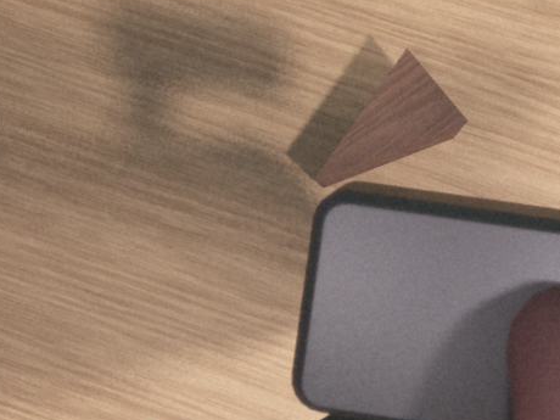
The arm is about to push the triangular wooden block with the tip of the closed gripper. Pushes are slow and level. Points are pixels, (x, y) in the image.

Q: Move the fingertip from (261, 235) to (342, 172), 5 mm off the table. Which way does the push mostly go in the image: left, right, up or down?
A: right

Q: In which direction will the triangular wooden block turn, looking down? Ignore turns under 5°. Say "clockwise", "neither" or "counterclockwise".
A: neither
